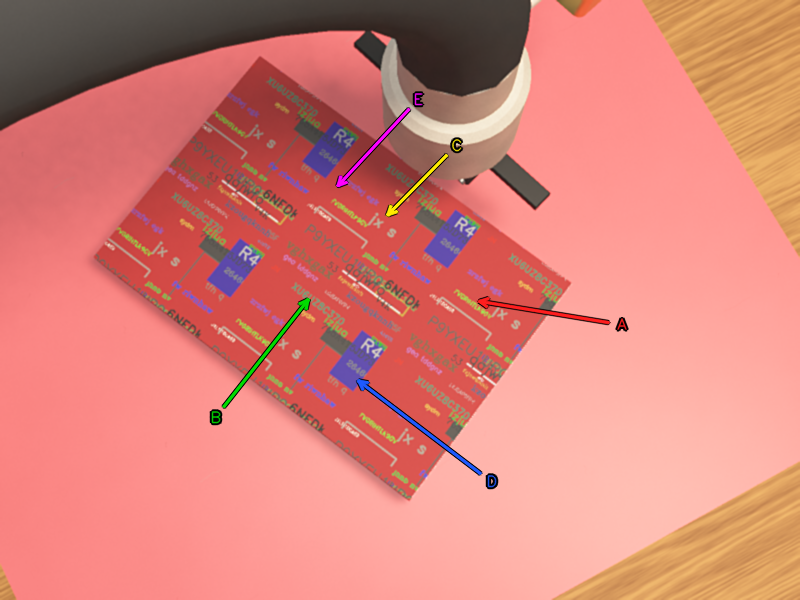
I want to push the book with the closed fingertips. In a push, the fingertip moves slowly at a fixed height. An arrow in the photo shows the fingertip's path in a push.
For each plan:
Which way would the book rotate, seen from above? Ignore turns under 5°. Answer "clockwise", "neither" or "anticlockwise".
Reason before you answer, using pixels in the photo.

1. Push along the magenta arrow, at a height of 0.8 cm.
Center of mass: (333, 274)
Path: (408, 109) to (338, 185)
Looking along the push, its line passes 3.3 cm right of the center of mass.
Pushing on the right turns it counterclockwise.
Answer: anticlockwise
